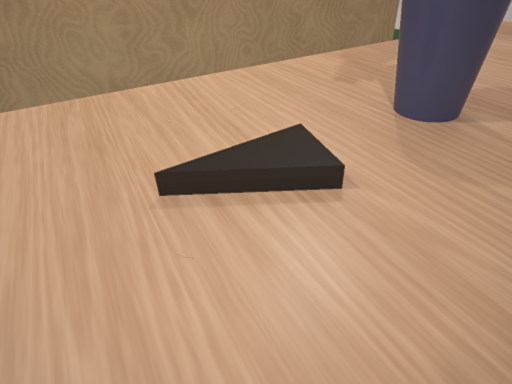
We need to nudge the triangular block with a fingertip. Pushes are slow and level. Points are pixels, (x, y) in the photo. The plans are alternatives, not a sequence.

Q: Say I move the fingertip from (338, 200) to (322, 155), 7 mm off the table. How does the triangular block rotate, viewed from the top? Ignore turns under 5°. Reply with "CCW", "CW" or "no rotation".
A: CCW

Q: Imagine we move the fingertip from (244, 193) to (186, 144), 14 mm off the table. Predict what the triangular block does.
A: It slides, and turns clockwise by about 40° (seen from above).

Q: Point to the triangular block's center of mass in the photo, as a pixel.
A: (269, 162)

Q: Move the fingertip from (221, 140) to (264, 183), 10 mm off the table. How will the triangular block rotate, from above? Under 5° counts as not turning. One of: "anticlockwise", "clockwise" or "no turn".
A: anticlockwise

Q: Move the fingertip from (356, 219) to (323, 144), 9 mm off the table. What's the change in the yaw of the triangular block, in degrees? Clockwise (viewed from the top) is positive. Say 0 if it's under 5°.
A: -41

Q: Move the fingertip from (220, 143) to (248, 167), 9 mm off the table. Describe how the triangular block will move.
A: It slides, and turns counterclockwise by about 25° (seen from above).

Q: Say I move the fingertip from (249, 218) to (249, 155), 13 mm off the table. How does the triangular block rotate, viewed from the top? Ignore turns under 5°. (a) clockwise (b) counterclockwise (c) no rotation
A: a

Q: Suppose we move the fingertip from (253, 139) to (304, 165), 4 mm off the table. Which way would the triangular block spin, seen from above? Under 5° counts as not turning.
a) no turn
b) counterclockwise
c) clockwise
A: c

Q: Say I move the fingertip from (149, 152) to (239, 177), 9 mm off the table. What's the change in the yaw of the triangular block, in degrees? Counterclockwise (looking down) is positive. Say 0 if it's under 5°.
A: 28

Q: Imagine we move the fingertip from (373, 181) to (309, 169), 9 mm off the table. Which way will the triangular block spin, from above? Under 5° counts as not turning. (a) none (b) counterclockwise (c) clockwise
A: a
